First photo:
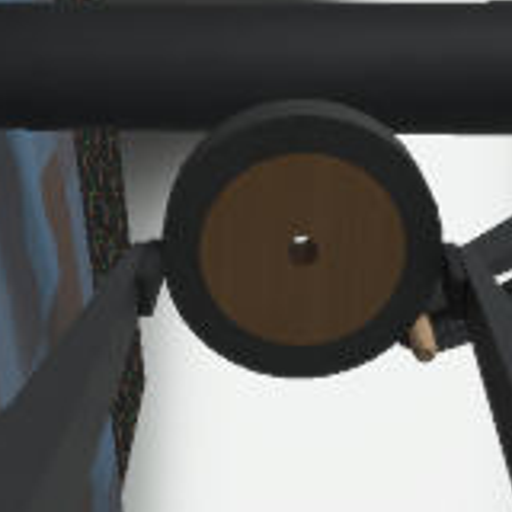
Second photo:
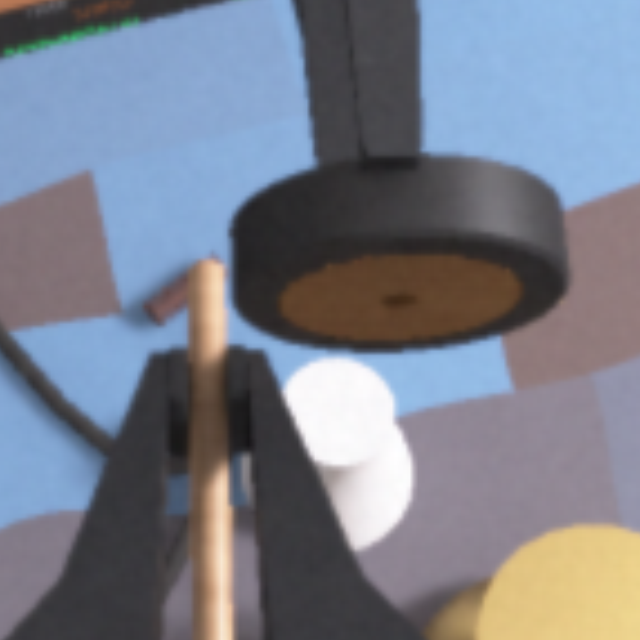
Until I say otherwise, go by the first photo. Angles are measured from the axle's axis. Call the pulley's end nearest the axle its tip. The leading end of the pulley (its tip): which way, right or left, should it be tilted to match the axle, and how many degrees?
Right, 2.2°

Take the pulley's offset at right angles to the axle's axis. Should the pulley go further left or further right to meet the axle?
right

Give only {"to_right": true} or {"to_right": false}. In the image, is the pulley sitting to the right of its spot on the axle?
{"to_right": false}

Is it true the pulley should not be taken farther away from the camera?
No
